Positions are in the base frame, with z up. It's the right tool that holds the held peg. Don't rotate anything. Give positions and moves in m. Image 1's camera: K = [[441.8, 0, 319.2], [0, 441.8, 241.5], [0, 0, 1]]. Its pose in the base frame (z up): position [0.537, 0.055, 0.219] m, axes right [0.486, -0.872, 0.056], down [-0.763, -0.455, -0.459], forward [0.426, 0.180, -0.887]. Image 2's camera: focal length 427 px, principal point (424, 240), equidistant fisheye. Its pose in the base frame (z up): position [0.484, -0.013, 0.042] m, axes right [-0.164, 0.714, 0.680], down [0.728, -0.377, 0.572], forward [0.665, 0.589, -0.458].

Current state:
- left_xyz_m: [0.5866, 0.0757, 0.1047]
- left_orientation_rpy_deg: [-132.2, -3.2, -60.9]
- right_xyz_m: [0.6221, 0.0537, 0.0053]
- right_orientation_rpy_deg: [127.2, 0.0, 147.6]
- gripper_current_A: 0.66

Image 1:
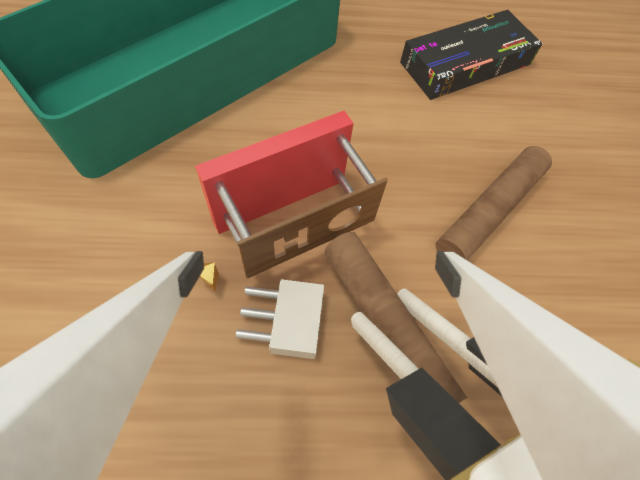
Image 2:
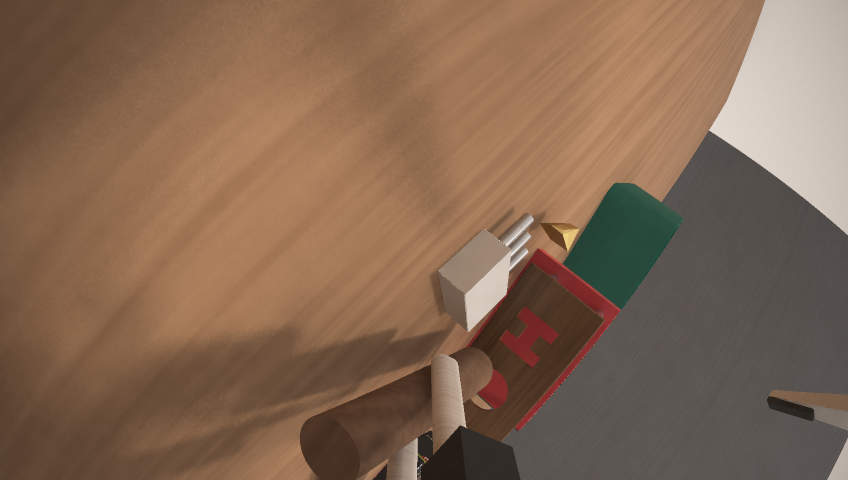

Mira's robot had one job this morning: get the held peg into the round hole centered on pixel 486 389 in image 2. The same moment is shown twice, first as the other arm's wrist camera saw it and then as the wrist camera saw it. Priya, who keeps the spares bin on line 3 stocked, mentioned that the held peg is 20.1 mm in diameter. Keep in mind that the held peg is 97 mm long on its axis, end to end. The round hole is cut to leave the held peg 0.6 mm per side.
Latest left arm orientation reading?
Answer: [-132.2, -3.2, -60.9]
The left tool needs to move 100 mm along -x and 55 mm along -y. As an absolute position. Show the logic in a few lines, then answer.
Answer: Now at [0.5866, 0.0757, 0.1047]
Move by [-0.1000, -0.0550, 0.0000]
x: 0.5866 - 0.1000 = 0.4866
y: 0.0757 - 0.0550 = 0.0207
z: 0.1047 + 0.0000 = 0.1047
=> [0.4866, 0.0207, 0.1047]
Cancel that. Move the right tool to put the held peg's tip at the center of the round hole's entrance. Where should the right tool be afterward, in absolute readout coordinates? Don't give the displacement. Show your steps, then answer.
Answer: Now at [0.6221, 0.0537, 0.0053]
Move by [0.0096, 0.0033, 0.0099]
x: 0.6221 + 0.0096 = 0.6317
y: 0.0537 + 0.0033 = 0.0570
z: 0.0053 + 0.0099 = 0.0152
=> [0.6317, 0.0570, 0.0152]
